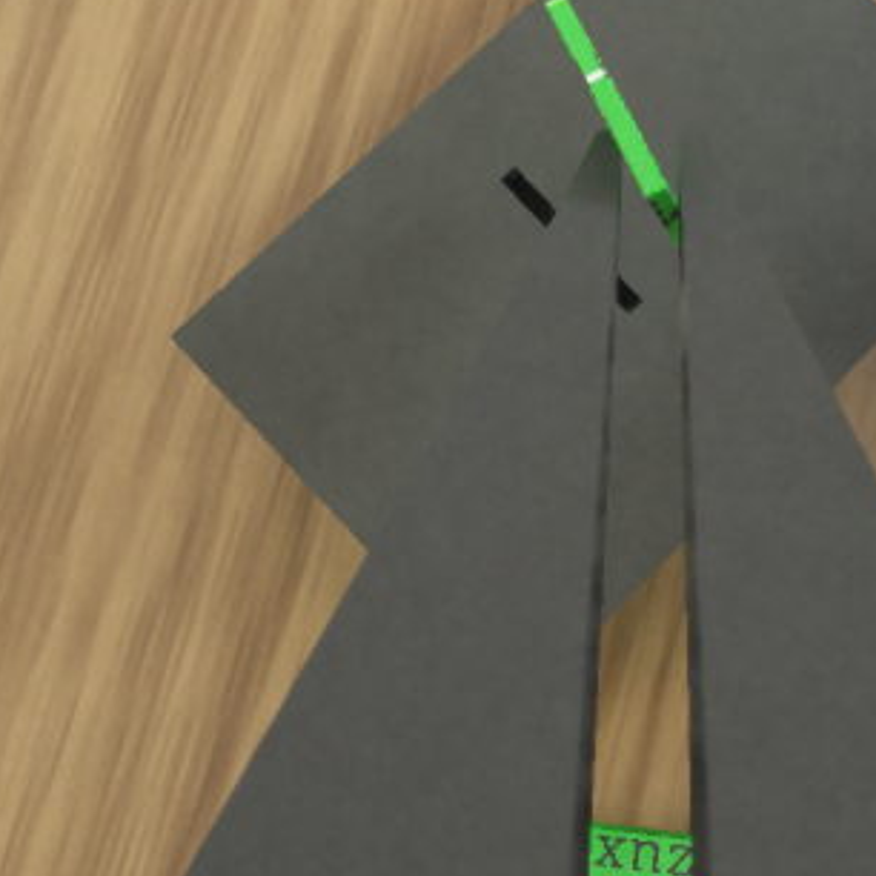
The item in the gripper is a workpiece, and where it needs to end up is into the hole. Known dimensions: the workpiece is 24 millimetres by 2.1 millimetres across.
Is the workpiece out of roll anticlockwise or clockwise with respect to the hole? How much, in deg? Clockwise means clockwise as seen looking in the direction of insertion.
17.0 degrees clockwise
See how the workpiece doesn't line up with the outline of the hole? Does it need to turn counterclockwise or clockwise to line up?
counterclockwise
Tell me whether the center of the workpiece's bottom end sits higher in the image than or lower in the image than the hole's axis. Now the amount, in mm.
6 mm higher
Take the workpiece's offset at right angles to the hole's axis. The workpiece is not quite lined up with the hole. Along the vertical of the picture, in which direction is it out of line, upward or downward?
Upward
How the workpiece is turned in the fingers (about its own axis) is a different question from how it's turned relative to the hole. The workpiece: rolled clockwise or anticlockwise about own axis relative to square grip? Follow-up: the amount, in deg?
26.9 degrees anticlockwise
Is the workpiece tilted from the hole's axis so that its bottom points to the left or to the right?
right
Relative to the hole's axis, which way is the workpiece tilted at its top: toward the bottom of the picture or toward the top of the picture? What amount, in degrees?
14.9 degrees up
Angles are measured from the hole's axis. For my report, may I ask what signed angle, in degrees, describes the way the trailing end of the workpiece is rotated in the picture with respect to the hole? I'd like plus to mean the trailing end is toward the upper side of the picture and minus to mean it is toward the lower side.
+14.9°
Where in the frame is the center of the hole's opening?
(571, 240)
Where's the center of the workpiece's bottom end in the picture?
(661, 192)
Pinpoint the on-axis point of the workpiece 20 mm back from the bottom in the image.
(627, 134)
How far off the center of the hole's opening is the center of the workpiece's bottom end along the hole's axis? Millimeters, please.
Unclear from nearly end-on: roughly 10 to 28 mm. A look from the side would settle it.
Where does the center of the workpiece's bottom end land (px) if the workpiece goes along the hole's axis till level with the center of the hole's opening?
(654, 198)
